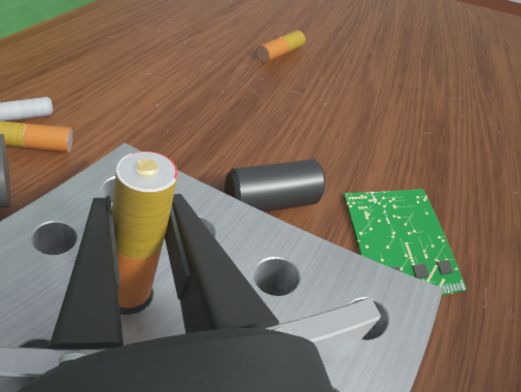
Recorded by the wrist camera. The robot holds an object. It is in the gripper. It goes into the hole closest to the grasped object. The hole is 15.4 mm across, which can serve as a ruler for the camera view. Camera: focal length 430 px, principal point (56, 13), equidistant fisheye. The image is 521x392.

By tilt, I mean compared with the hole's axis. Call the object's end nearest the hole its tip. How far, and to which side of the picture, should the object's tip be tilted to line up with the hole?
4° to the right
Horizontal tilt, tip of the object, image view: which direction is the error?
Left
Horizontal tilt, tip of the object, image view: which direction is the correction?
Right
